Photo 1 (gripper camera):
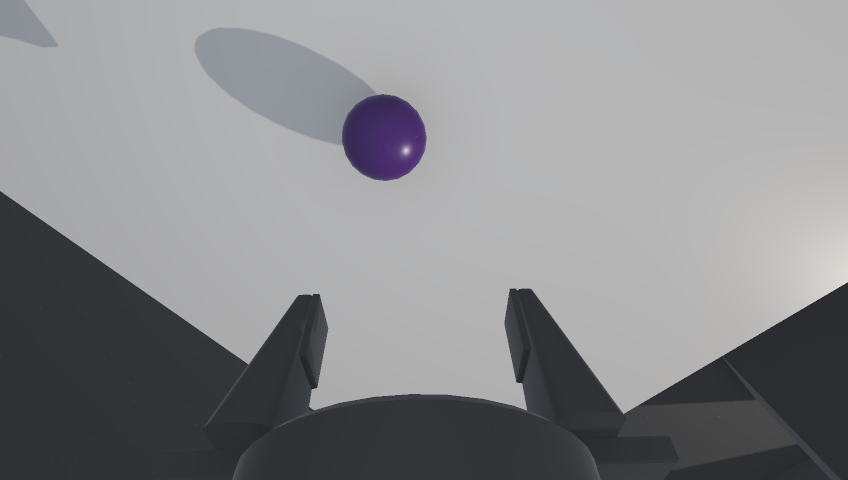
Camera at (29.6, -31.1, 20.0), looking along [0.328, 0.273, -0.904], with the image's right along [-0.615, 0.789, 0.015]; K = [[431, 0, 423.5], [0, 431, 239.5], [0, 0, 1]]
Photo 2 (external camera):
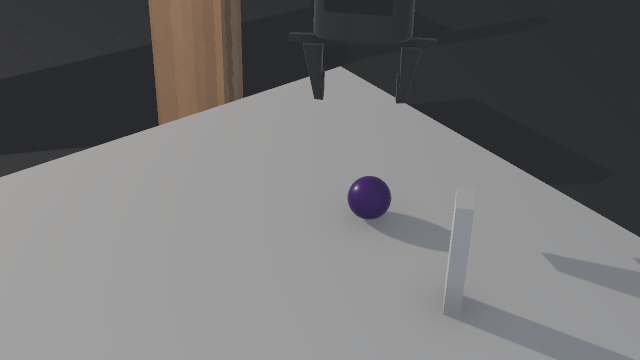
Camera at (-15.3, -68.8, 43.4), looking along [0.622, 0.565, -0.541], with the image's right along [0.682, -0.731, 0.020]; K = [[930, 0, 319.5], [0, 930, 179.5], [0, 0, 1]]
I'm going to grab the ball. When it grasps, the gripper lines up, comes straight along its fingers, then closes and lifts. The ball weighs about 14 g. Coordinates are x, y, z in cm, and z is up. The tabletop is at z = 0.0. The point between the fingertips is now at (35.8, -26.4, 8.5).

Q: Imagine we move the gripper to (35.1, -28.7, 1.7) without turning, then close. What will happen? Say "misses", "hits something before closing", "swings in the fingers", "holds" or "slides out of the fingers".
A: slides out of the fingers
